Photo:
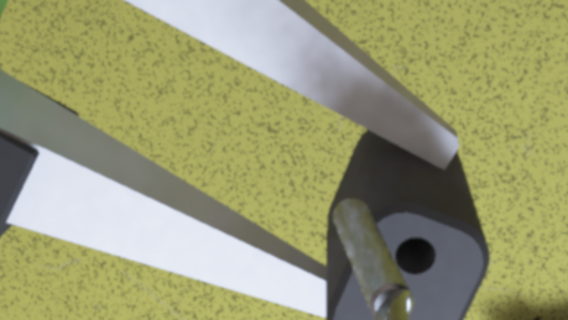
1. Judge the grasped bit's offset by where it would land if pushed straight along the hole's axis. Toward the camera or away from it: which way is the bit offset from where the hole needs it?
Toward

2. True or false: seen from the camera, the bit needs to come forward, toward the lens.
False

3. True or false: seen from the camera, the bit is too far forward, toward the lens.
True

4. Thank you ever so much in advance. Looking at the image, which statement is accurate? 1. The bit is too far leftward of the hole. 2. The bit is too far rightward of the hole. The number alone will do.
1

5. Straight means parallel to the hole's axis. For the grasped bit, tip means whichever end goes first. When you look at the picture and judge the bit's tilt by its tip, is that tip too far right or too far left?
The tip is too far left.

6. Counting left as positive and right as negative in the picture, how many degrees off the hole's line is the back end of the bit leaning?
-8.3°
